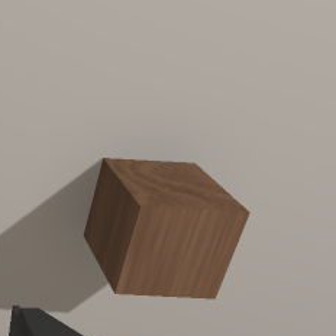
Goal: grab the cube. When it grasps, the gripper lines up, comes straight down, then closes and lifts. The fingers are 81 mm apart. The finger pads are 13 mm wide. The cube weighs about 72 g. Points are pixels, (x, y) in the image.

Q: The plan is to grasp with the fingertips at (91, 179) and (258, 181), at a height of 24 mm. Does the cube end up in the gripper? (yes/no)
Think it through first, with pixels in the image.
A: Way in: clear.
The fingers overlap it by 26 mm from their tips.
Width at the pads: 49 mm
Once gripped, the pads press on it head-on.
Weight: about 72 g
Center of mass: (156, 225), 24 mm horizontally from the middle of where it's gripped
The pads can hold that.
Answer: yes
